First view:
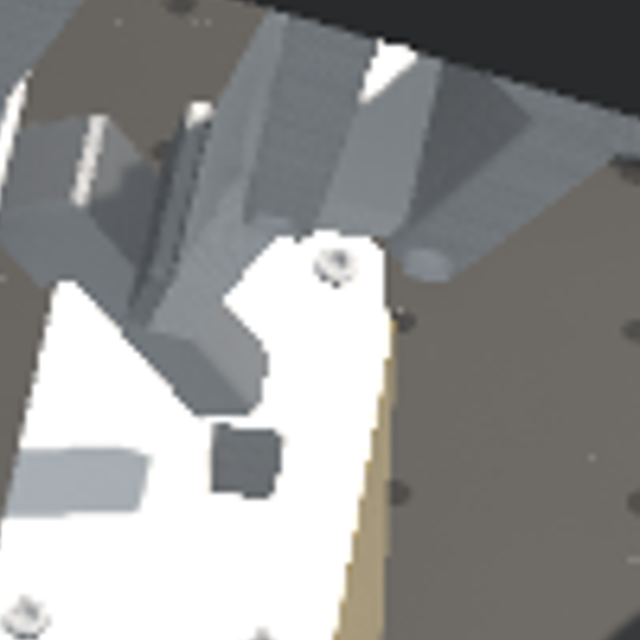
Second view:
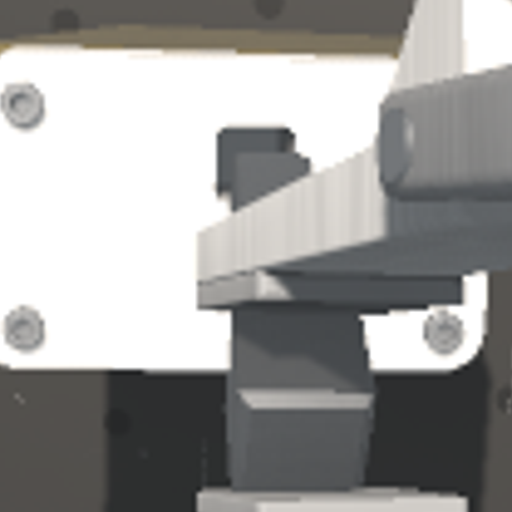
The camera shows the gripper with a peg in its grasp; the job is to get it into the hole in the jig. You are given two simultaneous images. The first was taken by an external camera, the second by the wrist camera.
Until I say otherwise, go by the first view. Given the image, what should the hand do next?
Tilt the peg's rear end 24.8 deg right and 7.6 deg towards the camera, pivoting on its tip. Then push it straight in.
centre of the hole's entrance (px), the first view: (241, 461)
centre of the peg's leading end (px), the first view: (233, 386)
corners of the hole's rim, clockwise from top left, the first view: (207, 420), (289, 431), (275, 502), (193, 491)
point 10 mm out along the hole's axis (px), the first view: (237, 416)
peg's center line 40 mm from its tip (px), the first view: (53, 179)
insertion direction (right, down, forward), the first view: [-0.03, 0.42, 0.90]
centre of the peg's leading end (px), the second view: (269, 185)
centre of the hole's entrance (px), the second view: (255, 165)
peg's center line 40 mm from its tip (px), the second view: (300, 430)
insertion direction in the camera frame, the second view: [-0.13, -0.25, 0.96]
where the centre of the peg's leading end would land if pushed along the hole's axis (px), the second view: (254, 166)
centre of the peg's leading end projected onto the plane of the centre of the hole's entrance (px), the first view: (240, 460)
